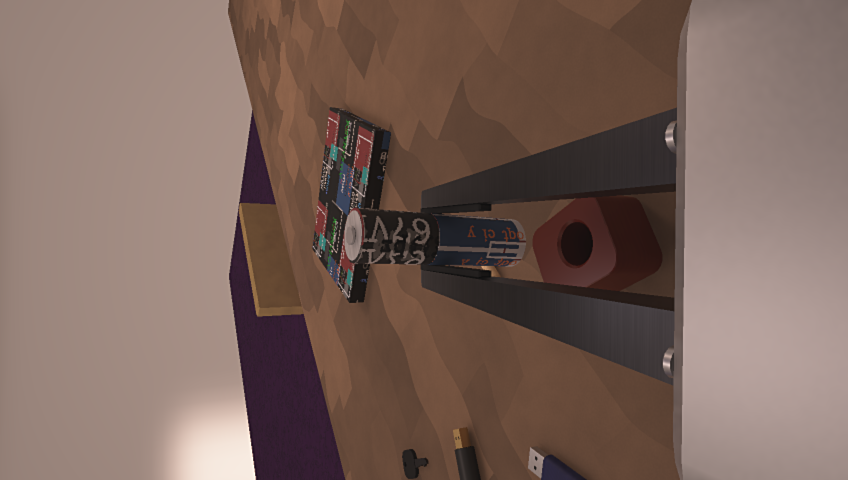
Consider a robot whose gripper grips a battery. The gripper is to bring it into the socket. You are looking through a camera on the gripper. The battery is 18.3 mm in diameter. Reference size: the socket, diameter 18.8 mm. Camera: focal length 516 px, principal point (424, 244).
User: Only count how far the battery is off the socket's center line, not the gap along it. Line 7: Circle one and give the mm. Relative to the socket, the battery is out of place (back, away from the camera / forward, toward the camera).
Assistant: Forward, toward the camera, 3.6 mm

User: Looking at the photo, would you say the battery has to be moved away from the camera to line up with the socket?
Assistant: Yes

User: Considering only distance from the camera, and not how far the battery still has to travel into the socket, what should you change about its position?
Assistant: Move it farther from the camera
